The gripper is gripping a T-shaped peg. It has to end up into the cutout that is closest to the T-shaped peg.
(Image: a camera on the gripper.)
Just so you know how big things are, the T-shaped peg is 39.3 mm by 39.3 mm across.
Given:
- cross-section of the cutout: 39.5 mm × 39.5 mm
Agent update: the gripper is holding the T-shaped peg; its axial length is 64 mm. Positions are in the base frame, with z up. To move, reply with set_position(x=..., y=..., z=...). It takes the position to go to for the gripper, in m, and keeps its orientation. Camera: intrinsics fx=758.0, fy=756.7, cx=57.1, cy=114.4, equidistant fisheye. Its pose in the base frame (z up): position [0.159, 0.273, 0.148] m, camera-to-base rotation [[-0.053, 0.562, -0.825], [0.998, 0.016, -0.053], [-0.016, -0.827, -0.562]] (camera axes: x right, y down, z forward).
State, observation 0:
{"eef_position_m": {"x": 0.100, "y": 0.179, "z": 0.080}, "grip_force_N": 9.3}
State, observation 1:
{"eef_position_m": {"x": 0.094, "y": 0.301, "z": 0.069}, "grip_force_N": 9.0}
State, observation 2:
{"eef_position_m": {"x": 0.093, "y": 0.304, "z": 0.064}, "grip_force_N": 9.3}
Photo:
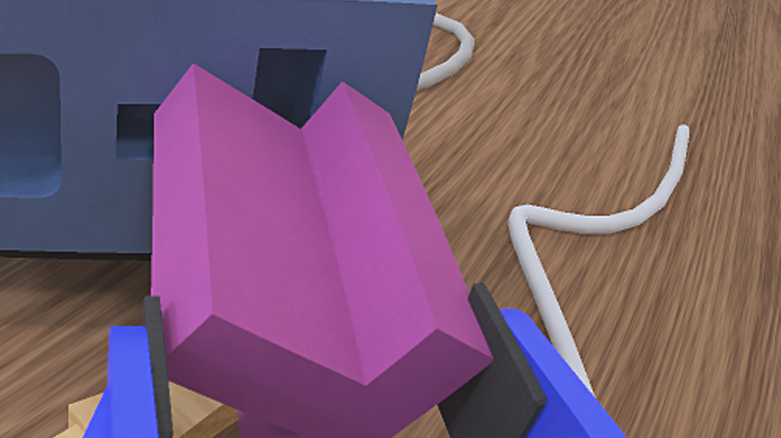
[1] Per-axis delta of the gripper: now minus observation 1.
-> {"x": -0.001, "y": 0.003, "z": -0.005}
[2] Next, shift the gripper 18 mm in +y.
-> set_position(x=0.093, y=0.322, z=0.064)
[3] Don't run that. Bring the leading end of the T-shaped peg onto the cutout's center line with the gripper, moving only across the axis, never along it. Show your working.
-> Now at {"x": 0.093, "y": 0.304, "z": 0.064}
Move by {"x": 0.000, "y": -0.008, "z": -0.001}
x: 0.093 + 0.000 = 0.093
y: 0.304 - 0.008 = 0.296
z: 0.064 - 0.001 = 0.063
Answer: set_position(x=0.093, y=0.296, z=0.063)
